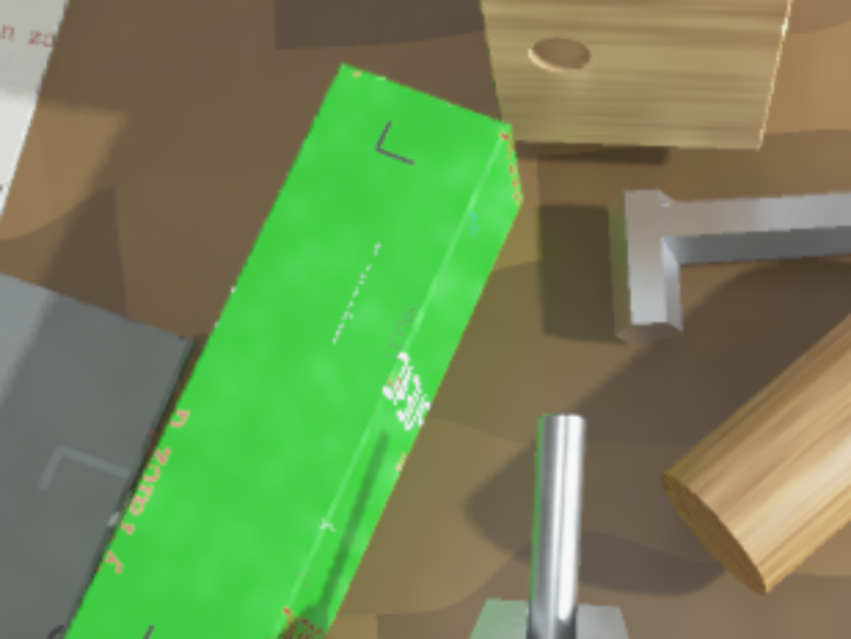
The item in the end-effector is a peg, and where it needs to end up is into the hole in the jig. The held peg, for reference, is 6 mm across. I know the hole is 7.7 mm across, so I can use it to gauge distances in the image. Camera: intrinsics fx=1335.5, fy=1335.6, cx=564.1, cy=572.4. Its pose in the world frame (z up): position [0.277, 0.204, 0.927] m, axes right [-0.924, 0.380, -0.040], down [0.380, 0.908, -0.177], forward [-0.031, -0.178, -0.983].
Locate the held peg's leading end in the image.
(562, 418)

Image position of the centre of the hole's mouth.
(560, 55)

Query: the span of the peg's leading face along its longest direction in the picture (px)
48 px

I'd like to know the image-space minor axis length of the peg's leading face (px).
9 px

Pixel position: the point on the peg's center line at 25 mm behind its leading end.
(551, 617)

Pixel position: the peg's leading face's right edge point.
(586, 419)

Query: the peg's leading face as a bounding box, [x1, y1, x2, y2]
[538, 413, 586, 422]

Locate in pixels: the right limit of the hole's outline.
(590, 57)

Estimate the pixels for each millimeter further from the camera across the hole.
4.2

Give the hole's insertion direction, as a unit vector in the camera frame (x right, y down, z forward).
[0.06, -0.98, 0.17]

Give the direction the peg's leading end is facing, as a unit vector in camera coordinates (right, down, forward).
[0.05, -1.00, 0.08]

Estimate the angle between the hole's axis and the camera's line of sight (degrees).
59°

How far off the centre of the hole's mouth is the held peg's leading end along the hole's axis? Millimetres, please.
48.8 mm

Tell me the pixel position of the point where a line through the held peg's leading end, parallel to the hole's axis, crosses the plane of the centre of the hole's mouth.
(584, 60)

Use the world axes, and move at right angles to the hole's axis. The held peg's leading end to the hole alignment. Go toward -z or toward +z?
+z

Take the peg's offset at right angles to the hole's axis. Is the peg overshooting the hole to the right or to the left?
right

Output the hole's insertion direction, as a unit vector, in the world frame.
[-0.43, -0.90, 0.00]

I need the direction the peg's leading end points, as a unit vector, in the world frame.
[-0.43, -0.90, 0.09]

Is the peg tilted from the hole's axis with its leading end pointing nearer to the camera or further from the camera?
nearer

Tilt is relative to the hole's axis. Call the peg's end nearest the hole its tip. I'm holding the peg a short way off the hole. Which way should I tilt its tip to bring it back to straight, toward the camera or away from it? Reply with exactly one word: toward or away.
away

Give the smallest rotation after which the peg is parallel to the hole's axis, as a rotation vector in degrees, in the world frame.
[5, -2, 0]
